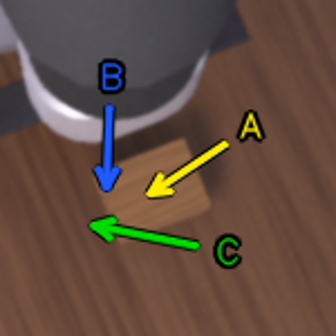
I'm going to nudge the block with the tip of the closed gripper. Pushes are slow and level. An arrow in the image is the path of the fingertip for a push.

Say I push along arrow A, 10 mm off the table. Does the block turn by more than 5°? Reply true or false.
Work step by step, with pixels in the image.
The push goes from (225, 144) to (150, 193).
In the image, it goes mostly left.
The center of mass is at (151, 191).
The push's line passes through the center of mass.
Pushing left, through the center of mass, slides it with almost no turn.
Answer: false
